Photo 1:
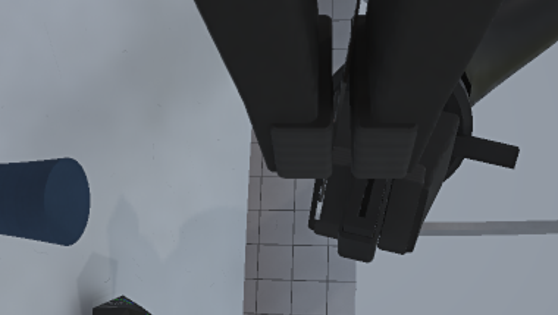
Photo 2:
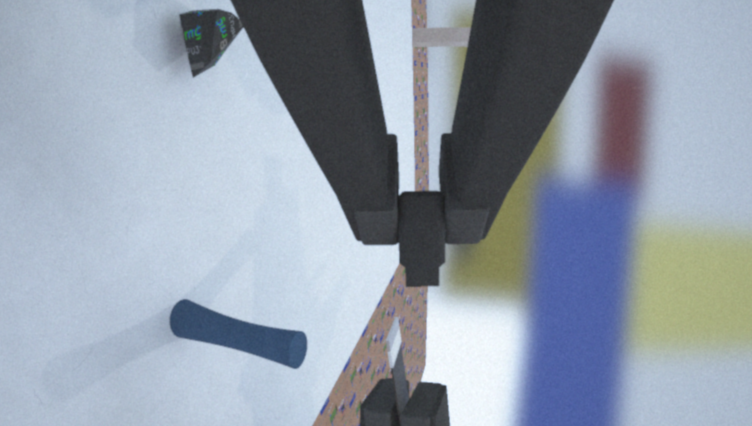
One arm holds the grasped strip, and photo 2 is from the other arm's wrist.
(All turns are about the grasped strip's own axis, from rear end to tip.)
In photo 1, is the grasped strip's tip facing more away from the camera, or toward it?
away

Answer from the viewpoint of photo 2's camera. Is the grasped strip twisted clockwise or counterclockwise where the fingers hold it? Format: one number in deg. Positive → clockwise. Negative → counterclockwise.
-9
